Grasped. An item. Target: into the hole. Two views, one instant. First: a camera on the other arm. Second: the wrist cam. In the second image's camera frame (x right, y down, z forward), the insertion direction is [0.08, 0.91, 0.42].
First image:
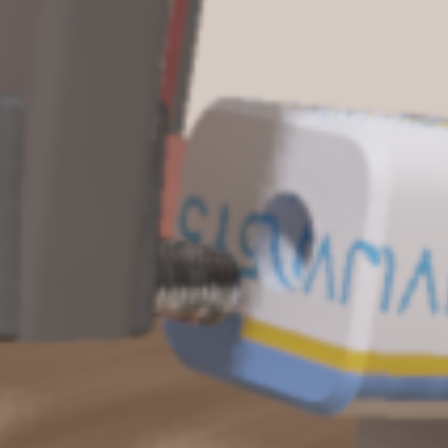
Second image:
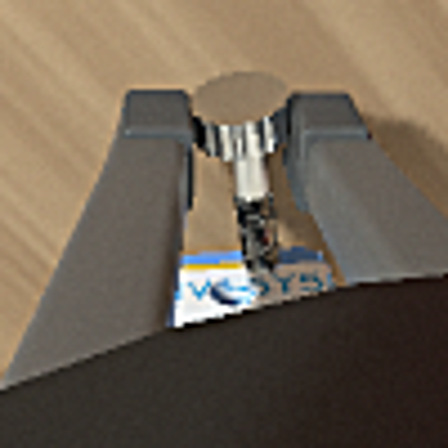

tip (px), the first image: (216, 287)
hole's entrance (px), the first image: (283, 241)
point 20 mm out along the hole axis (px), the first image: (54, 224)
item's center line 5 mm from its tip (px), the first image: (167, 278)
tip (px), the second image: (262, 262)
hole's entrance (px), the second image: (233, 291)
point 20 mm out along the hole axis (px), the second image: (229, 177)
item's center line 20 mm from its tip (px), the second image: (247, 158)
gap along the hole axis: 0.19 cm
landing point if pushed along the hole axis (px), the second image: (262, 272)
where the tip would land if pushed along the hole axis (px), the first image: (236, 288)
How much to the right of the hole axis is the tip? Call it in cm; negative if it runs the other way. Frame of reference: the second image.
0.46
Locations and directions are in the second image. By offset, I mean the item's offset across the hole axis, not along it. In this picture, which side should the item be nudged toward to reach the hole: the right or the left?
It should be nudged toward the left.
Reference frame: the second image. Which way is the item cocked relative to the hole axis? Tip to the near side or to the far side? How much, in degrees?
6.7° to the far side
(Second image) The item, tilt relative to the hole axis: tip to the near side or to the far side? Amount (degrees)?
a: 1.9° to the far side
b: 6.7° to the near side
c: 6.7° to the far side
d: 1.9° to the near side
c
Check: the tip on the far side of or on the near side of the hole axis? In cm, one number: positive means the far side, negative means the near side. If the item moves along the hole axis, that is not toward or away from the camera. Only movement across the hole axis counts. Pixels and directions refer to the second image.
0.48
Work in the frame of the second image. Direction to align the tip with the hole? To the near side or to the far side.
near side
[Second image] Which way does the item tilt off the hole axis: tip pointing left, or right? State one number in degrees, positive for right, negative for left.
5.5
